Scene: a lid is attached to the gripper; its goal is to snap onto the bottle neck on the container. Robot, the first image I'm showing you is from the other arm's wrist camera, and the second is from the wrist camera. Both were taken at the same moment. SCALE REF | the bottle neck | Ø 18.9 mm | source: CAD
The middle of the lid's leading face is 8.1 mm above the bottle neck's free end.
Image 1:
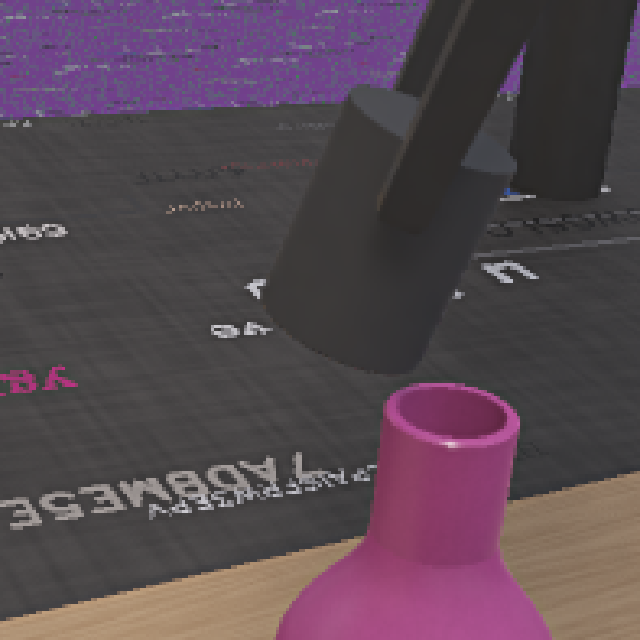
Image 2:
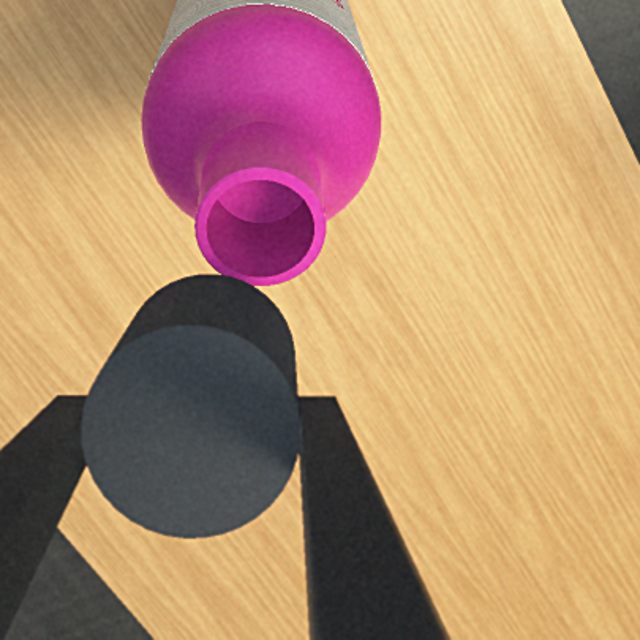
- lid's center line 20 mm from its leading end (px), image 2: (198, 401)
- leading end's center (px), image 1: (340, 327)
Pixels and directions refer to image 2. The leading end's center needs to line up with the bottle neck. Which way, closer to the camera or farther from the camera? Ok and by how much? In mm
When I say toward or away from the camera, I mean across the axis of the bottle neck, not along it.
16.8 mm closer
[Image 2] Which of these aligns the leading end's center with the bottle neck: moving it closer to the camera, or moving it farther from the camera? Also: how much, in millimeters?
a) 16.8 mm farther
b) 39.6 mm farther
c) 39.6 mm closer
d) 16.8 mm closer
d
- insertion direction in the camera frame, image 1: [-0.11, 0.89, 0.45]
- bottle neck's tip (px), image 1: (452, 412)
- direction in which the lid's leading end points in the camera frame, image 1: [-0.41, 0.82, 0.39]
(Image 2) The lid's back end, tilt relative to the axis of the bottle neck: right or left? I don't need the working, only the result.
left
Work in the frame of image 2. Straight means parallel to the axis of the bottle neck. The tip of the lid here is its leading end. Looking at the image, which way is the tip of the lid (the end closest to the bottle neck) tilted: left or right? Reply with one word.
right
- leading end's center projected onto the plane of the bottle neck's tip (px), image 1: (334, 379)
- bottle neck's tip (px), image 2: (260, 229)
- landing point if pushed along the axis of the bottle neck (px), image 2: (212, 328)
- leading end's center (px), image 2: (209, 358)
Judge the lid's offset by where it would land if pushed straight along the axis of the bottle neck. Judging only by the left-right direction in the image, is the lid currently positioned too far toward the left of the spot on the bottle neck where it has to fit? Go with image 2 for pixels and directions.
Yes
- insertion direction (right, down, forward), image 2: [-0.01, -0.39, 0.92]
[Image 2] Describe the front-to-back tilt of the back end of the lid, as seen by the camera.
Leaning toward the camera
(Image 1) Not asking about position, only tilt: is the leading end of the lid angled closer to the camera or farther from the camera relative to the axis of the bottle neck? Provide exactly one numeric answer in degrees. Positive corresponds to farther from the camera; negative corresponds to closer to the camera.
-2
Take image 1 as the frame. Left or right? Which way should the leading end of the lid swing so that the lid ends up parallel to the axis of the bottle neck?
right
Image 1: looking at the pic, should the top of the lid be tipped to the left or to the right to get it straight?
left
